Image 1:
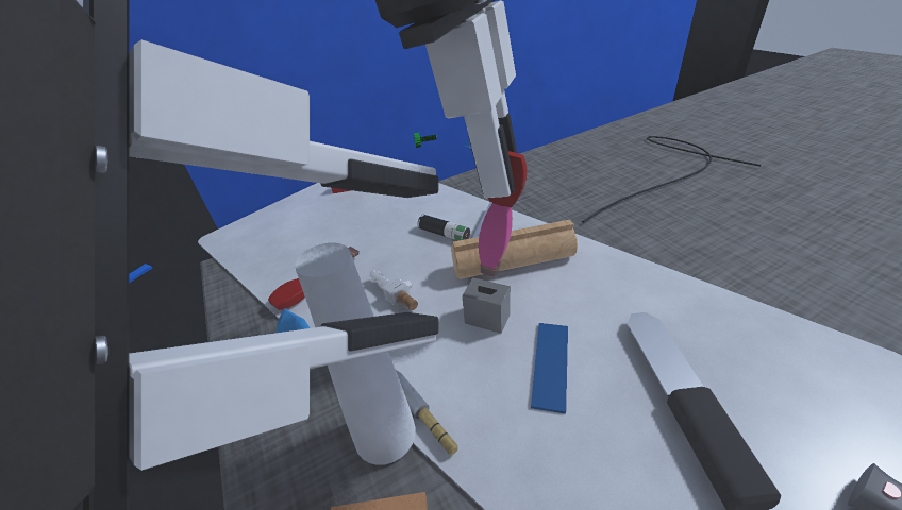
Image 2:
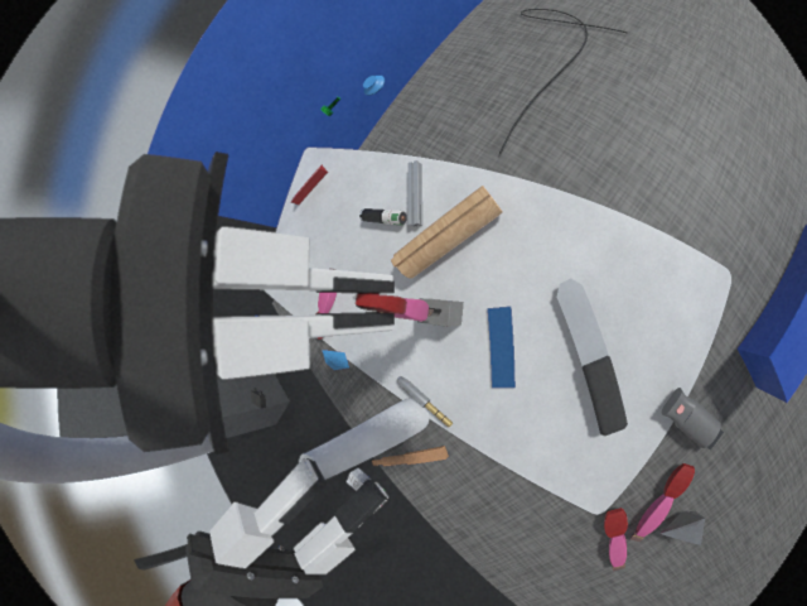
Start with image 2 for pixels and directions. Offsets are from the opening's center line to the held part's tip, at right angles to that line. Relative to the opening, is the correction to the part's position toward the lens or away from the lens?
Away from the lens
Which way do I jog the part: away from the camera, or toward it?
away
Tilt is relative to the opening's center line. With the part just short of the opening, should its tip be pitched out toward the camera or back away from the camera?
Out toward the camera
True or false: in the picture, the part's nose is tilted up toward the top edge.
False
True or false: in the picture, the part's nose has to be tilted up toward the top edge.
True
